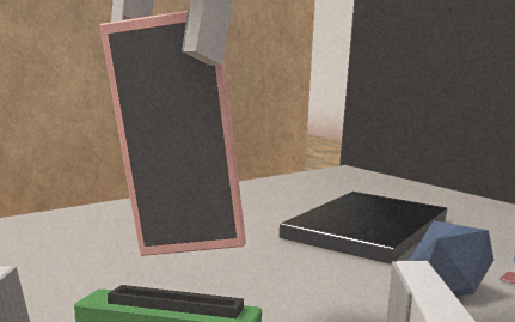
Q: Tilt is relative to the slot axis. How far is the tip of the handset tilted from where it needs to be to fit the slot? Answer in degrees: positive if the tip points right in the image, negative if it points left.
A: +9°

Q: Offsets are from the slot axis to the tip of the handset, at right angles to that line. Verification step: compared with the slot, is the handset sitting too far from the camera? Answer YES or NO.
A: YES

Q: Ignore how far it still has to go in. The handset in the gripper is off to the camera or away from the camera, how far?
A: Away from the camera, 24.1 mm.

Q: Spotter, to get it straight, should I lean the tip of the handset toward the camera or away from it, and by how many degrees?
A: Away from the camera, 6°

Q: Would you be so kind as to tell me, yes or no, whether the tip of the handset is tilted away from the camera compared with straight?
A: No

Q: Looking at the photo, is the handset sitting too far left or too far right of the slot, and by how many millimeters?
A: Too far right, 8.9 mm

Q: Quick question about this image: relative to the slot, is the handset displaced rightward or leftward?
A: It's displaced rightward.
